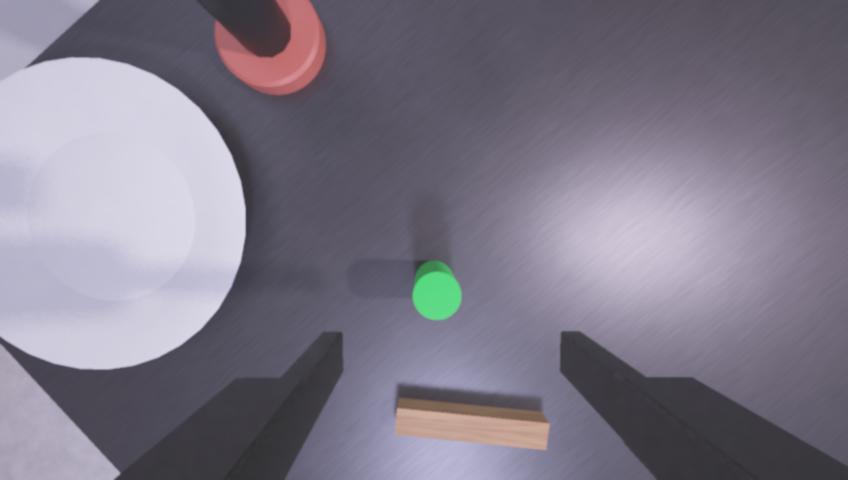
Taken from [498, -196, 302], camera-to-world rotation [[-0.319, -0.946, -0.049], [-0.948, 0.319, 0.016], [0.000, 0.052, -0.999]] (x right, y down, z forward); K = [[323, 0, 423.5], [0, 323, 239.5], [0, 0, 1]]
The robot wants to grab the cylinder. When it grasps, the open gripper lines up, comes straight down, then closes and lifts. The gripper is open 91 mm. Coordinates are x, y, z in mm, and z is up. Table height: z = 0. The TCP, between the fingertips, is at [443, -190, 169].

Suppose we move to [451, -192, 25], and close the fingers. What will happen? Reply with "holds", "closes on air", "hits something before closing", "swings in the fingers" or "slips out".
holds

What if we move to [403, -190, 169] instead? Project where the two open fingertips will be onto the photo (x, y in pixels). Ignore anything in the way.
[374, 438] and [587, 438]

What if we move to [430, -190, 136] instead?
[366, 349] and [540, 349]
